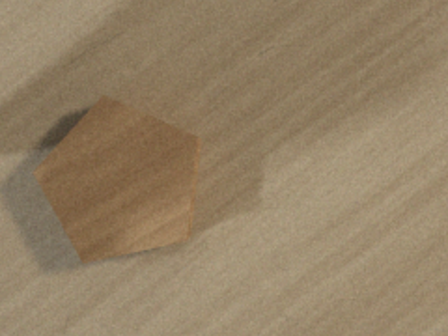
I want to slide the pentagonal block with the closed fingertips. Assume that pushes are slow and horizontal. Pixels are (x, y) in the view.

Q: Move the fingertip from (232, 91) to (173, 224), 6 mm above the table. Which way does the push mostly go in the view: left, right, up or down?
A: down

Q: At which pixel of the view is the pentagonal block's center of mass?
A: (125, 180)

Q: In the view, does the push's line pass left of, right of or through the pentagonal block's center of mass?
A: Right of it

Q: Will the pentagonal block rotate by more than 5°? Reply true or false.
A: true
